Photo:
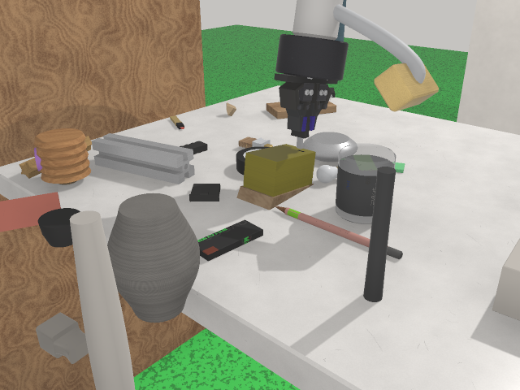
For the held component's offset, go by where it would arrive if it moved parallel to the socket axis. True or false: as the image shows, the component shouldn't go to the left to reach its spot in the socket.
True
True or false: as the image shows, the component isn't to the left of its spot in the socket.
False
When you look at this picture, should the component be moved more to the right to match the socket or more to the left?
right
